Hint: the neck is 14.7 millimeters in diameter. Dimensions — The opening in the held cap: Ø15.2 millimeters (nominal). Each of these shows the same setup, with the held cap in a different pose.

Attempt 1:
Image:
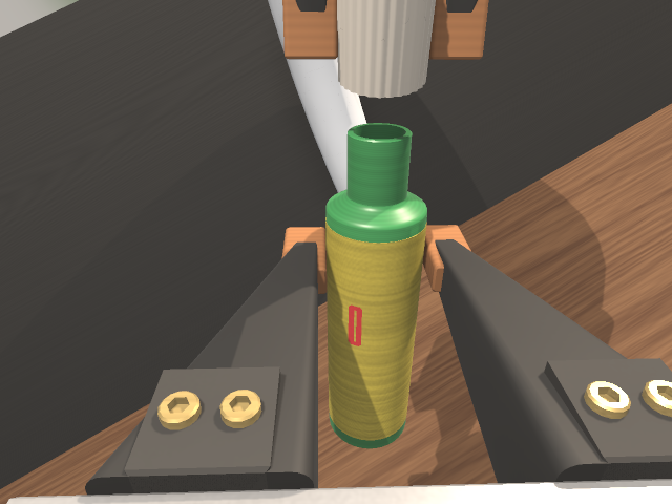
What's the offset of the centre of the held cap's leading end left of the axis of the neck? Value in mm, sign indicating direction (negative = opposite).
0.0
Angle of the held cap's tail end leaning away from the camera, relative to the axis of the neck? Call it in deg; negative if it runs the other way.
-13
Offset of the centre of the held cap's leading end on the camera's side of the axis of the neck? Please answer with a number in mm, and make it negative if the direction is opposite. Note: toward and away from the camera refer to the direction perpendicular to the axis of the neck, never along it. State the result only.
0.0
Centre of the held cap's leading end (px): (381, 78)
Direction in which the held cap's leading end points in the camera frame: [0.02, 0.72, 0.69]

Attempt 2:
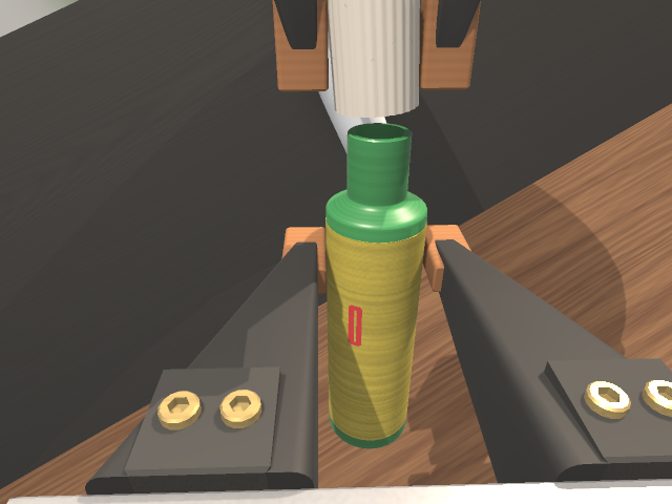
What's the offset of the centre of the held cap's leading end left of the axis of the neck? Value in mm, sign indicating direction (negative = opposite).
1.0
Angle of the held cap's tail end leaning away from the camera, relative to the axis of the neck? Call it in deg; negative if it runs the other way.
-1
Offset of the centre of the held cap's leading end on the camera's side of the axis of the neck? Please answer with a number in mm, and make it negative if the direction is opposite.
-1.8
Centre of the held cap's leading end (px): (376, 106)
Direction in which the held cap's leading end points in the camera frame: [0.08, 0.86, 0.51]

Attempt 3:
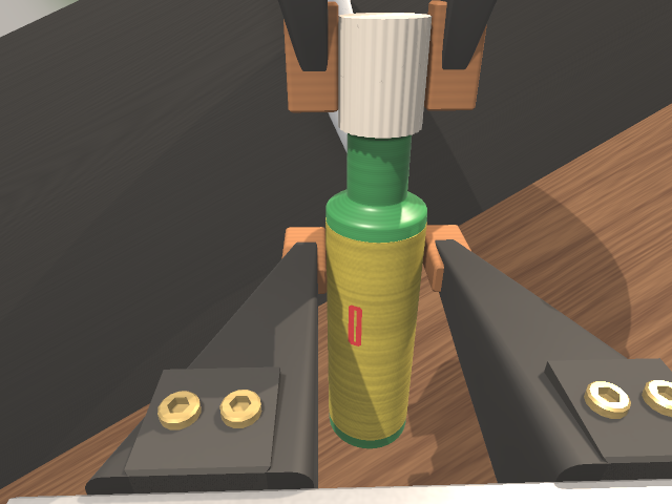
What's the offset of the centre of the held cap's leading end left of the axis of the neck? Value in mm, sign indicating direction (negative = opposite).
0.0
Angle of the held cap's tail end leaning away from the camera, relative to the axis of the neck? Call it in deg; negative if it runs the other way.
0
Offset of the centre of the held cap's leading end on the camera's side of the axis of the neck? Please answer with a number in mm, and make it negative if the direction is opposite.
0.0
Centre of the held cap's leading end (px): (379, 125)
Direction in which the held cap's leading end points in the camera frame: [0.01, 0.86, 0.50]

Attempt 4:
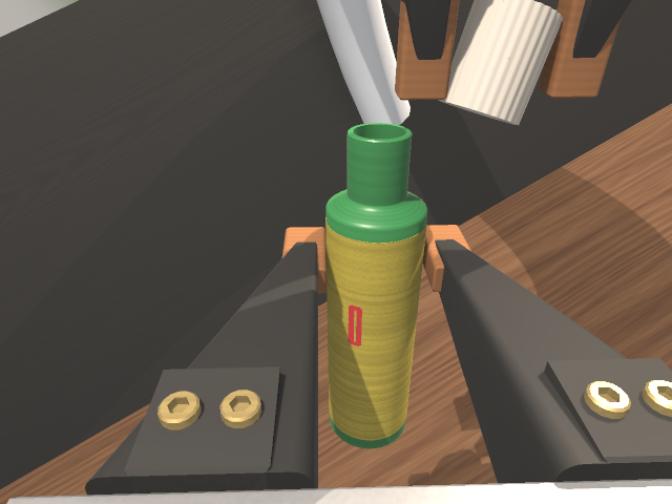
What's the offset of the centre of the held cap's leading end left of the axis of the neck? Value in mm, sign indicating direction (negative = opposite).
-21.6
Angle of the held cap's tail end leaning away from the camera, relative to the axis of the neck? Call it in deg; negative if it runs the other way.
14
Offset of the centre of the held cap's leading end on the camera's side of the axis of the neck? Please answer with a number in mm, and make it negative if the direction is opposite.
-7.1
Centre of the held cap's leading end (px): (477, 112)
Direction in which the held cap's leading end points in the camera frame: [-0.29, 0.90, 0.32]

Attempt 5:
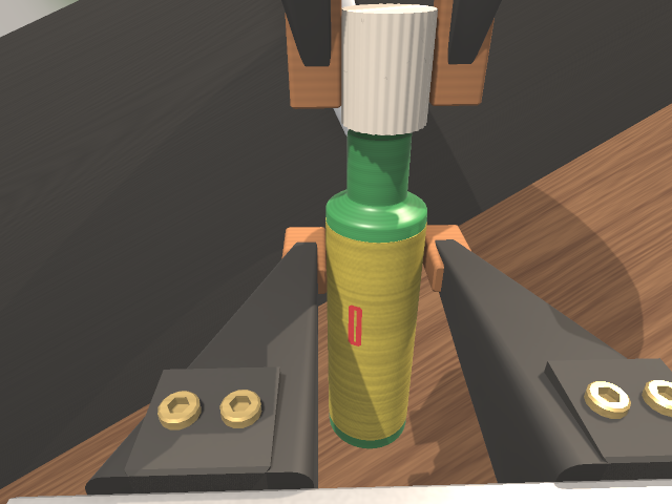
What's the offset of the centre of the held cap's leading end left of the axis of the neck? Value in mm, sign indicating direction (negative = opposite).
-0.8
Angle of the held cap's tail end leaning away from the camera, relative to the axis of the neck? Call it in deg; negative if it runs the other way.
-2
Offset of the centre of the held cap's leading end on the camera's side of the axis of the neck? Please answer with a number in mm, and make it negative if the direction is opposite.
1.5
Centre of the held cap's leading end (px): (383, 121)
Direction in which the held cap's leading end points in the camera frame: [0.01, 0.84, 0.54]

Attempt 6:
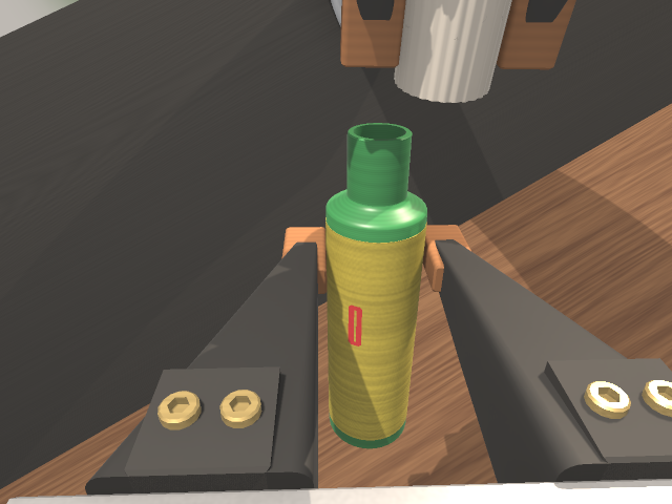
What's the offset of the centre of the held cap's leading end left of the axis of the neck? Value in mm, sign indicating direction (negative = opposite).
-12.2
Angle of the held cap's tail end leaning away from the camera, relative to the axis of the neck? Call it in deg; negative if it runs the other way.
-12
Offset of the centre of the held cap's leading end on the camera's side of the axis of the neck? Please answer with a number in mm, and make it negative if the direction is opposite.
6.3
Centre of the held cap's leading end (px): (441, 82)
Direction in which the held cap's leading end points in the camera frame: [-0.02, 0.74, 0.67]

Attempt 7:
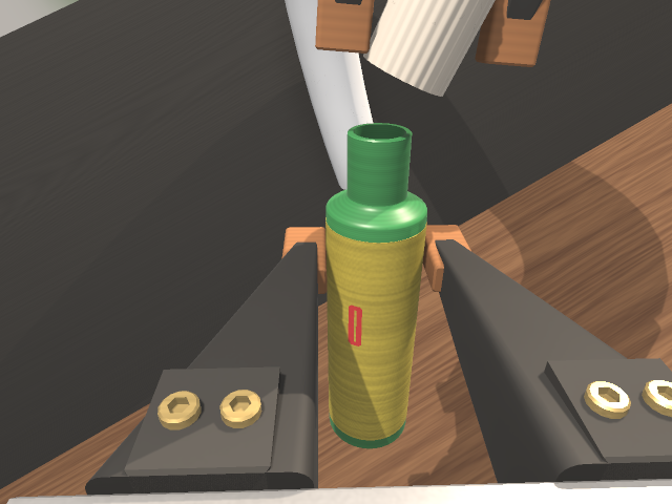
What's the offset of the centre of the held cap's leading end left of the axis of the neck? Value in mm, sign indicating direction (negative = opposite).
-4.5
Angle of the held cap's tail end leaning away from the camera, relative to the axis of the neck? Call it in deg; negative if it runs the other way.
3
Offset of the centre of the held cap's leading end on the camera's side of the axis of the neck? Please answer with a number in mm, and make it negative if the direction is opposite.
0.9
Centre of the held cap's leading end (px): (403, 75)
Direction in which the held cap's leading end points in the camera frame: [-0.41, 0.79, 0.46]

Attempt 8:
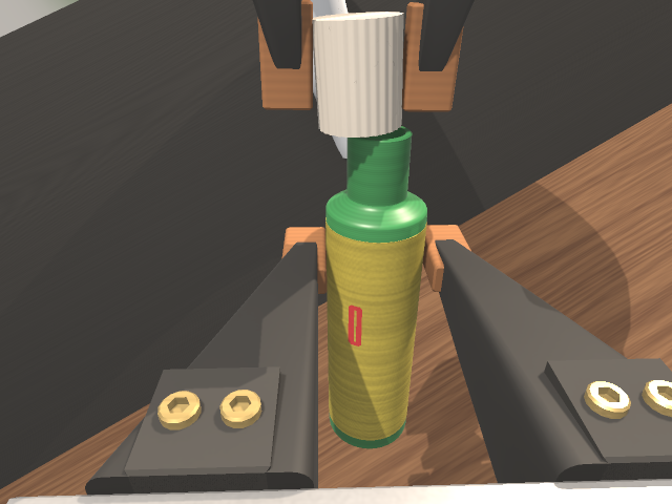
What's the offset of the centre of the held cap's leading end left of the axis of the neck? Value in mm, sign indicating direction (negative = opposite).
4.5
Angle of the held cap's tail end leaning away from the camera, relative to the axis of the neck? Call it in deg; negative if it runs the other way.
0
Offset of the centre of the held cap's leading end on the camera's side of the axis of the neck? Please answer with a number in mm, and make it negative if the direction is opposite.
-0.5
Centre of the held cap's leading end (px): (360, 125)
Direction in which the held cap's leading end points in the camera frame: [0.05, 0.86, 0.50]
